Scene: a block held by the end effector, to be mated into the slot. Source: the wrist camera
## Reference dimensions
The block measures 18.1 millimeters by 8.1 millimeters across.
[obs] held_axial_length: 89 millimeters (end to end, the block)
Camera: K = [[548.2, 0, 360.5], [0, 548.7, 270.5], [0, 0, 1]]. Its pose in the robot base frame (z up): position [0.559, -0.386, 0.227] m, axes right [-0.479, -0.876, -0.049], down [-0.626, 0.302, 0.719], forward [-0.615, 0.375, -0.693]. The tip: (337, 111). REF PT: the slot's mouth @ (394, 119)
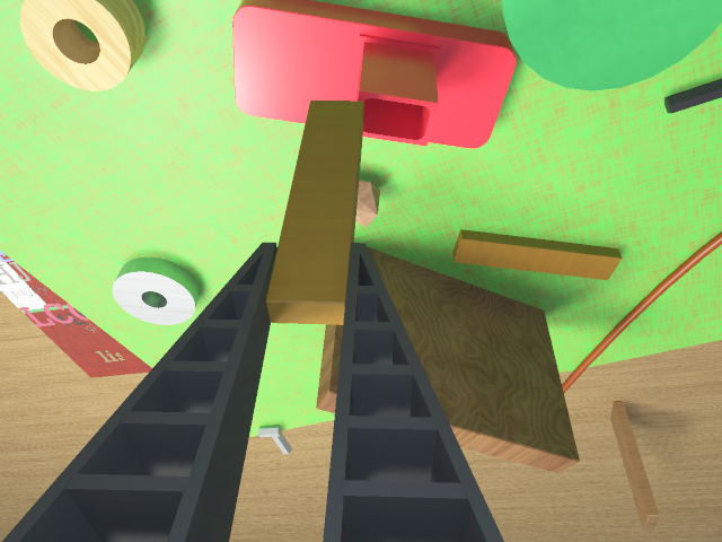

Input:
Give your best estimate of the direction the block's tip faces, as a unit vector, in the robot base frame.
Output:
[0.00, 0.00, -1.00]

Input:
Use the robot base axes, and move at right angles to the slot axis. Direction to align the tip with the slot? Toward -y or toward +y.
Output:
-y

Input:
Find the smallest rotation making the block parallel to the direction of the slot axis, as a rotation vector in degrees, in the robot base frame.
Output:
[0, 0, 0]

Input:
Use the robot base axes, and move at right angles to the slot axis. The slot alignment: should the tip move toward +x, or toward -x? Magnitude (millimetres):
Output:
-x, 13.4 mm

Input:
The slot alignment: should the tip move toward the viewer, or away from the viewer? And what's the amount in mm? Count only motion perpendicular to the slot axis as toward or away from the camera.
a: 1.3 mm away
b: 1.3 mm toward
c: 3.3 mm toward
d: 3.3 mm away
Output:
d

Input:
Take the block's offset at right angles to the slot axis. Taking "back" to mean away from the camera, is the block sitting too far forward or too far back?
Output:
too far forward

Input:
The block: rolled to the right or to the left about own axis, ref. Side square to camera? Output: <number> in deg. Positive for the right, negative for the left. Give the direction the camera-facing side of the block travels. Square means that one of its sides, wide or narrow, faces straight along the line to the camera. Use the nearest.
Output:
-11

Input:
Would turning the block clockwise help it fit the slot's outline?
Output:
Yes.

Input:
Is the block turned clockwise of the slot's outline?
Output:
No.
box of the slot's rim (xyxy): [358, 96, 432, 141]
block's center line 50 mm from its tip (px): (323, 204)
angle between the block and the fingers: 6 degrees
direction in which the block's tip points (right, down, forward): [0.05, -0.72, 0.69]
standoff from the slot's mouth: 3.2 mm
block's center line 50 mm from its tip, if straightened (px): (323, 204)
